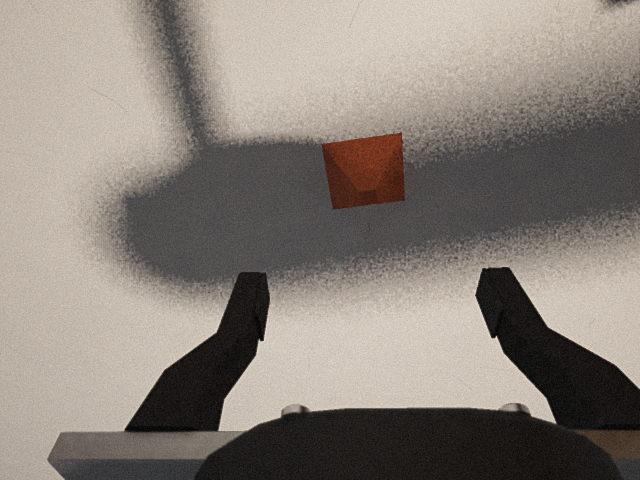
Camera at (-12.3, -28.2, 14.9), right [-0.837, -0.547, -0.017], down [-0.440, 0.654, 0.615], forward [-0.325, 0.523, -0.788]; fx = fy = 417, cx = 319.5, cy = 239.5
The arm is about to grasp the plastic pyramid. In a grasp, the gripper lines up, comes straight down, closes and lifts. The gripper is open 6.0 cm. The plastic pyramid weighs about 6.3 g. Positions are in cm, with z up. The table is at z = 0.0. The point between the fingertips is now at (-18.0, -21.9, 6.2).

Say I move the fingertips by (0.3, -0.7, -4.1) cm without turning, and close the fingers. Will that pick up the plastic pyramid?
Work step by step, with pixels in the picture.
Open fingertips: (284, 189) and (454, 185)
Their height above the table: 2.1 cm
Way in: clear.
Between the pads: nothing. They close 0.3 cm short of it.
Answer: No.

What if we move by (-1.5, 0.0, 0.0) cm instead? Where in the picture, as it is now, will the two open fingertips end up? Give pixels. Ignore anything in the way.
(311, 305) and (513, 302)

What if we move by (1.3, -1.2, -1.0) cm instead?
(253, 216) and (468, 211)

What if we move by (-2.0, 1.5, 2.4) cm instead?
(295, 407) and (515, 406)

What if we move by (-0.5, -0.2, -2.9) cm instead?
(293, 229) and (468, 225)

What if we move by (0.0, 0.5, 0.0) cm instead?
(259, 296) and (464, 292)

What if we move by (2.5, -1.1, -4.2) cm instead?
(233, 148) and (414, 143)

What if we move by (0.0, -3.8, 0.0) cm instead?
(342, 193) and (596, 186)

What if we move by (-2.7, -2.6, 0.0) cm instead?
(397, 269) and (618, 264)
